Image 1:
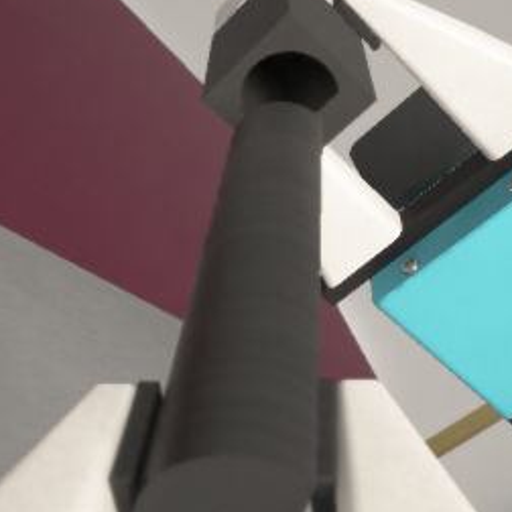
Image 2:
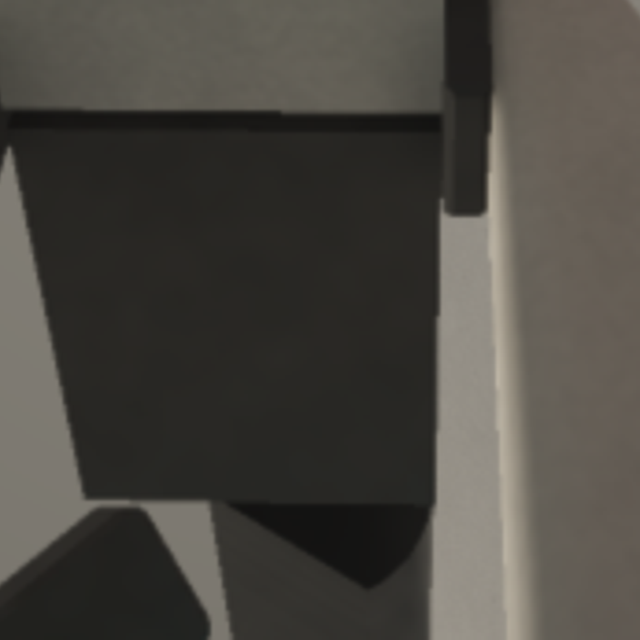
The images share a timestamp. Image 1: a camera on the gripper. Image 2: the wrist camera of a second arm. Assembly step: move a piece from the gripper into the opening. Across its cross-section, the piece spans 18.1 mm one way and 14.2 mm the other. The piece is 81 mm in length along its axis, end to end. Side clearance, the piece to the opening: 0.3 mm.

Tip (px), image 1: (282, 151)
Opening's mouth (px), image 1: (289, 100)
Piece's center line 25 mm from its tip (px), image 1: (273, 220)
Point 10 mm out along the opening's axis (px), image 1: (290, 123)
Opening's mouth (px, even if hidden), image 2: (276, 348)
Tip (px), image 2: (320, 482)
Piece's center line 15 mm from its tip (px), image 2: (327, 569)
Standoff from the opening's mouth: 15.9 mm
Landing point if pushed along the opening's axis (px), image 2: (313, 356)
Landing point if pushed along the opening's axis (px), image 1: (281, 112)
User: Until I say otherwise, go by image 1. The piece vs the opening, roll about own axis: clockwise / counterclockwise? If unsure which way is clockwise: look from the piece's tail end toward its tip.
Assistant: Counterclockwise
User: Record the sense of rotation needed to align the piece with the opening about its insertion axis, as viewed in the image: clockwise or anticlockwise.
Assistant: clockwise
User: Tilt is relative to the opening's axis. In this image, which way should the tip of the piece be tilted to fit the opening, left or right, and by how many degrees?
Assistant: Left, 3 degrees
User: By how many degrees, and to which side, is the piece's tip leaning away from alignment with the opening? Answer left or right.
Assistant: 3 degrees, right
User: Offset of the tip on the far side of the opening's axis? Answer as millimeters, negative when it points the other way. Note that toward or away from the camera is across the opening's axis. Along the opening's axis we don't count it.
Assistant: 2.4
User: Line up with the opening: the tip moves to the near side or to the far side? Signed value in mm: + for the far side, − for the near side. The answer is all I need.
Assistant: -2.4
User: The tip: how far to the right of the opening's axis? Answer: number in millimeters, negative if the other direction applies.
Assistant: -1.6
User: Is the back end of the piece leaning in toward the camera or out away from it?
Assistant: toward
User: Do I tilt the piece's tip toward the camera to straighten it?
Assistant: Yes.
